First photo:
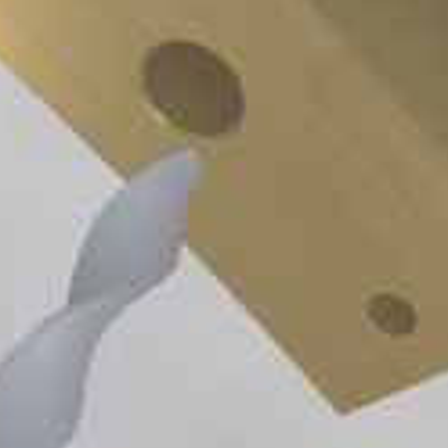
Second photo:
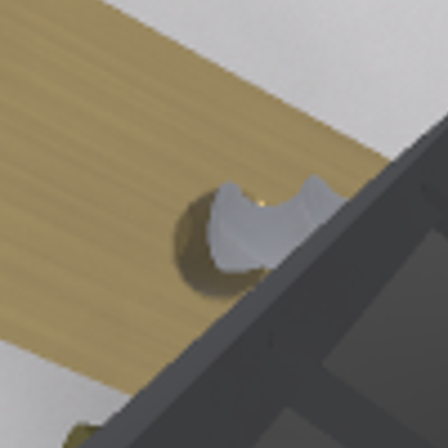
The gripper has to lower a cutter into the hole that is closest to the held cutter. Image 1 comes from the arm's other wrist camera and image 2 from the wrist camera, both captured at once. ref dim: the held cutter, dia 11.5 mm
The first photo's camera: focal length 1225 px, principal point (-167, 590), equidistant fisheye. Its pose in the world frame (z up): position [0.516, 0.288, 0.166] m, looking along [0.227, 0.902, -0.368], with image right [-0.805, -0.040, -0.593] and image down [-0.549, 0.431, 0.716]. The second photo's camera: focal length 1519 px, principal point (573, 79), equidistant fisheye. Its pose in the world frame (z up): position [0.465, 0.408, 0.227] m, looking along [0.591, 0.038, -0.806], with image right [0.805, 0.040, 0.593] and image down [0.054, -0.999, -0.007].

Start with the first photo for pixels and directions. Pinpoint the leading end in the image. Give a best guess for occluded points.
(178, 175)
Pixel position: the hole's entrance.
(190, 91)
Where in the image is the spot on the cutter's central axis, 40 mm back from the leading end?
(39, 393)
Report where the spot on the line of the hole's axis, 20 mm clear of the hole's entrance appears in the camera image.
(123, 166)
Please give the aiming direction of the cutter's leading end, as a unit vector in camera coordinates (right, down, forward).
[0.53, -0.79, 0.32]
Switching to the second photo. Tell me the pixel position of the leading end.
(227, 226)
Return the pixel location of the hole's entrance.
(225, 245)
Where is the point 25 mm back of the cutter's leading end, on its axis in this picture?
(299, 227)
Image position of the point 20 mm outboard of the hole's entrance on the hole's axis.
(288, 259)
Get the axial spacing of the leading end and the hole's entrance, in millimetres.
12.6 mm
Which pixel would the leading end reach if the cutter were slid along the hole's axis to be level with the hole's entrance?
(191, 219)
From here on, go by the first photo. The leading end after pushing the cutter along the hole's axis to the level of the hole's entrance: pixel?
(217, 128)
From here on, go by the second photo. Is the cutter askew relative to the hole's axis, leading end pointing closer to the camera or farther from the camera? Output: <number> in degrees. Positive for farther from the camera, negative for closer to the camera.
+5.1
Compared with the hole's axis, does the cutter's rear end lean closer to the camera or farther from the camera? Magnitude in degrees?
Closer, 5.1°
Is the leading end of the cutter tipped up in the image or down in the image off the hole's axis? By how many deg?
Down, 3.3°
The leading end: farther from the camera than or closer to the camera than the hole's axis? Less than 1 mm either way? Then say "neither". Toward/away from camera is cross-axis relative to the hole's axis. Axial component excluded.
Closer
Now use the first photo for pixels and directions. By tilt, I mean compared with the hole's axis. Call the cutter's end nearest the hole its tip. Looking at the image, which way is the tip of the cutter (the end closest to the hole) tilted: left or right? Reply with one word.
left
